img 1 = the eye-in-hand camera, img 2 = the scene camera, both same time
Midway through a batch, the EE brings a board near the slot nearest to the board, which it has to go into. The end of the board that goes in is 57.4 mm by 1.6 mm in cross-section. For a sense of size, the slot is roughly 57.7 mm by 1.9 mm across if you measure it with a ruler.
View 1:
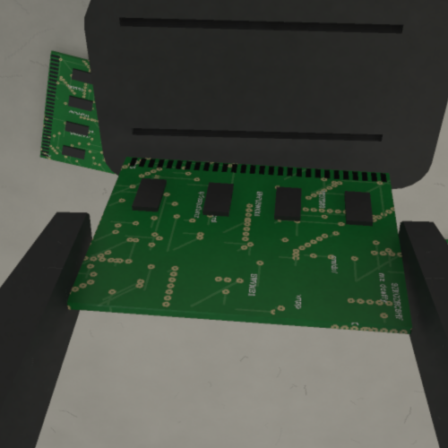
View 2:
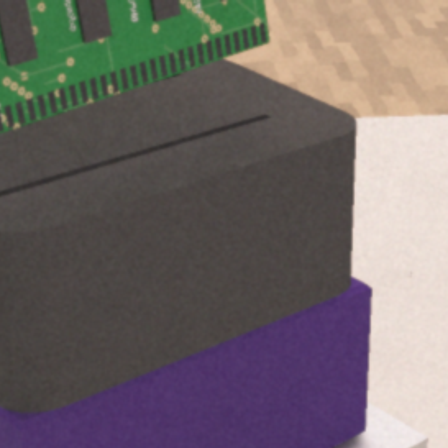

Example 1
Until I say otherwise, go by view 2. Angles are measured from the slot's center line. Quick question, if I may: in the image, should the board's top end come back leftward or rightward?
It should come back 7.1° rightward.
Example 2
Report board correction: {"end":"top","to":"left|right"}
{"end":"top","to":"right"}
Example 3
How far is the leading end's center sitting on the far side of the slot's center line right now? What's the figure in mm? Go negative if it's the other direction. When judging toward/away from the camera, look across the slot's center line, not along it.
-0.1
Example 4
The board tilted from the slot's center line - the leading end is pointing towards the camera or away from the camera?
towards
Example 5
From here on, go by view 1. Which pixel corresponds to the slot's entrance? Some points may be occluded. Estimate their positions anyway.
(256, 134)
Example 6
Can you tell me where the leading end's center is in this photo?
(256, 167)
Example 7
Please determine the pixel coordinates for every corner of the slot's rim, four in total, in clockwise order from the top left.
(133, 128), (380, 134), (379, 141), (134, 135)
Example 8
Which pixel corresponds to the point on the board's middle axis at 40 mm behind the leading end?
(241, 285)
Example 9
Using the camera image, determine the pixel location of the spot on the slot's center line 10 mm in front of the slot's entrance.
(256, 161)
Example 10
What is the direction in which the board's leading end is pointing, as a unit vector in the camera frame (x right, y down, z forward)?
[0.08, -0.62, 0.78]
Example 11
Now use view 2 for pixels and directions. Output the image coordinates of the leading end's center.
(136, 86)
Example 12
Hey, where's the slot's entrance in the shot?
(139, 153)
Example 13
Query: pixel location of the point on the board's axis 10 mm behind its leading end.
(126, 27)
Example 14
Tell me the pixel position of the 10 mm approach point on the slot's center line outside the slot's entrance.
(137, 98)
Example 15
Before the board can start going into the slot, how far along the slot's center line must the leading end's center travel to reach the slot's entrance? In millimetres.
12.1 mm
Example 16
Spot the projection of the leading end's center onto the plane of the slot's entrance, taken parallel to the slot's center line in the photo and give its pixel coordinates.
(139, 153)
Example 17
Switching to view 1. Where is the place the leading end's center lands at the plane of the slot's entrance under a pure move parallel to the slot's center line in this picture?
(256, 135)
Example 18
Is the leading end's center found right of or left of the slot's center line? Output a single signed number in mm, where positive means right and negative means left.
0.0
